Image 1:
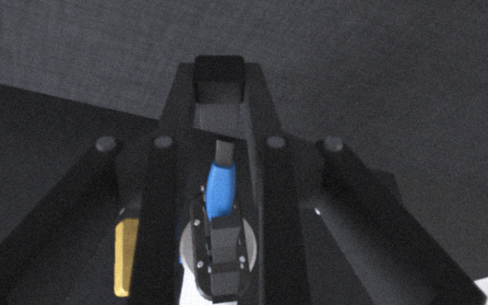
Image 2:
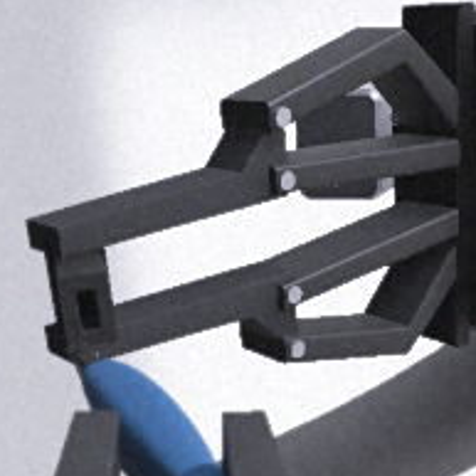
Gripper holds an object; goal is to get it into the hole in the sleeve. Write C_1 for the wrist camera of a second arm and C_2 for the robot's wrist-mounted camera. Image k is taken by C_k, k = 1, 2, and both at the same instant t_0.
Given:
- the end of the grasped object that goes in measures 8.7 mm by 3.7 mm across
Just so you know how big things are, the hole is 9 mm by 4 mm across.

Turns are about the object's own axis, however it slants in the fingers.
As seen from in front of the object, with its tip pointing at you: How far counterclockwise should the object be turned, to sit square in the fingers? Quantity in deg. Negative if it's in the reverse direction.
19
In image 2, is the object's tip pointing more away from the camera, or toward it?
away
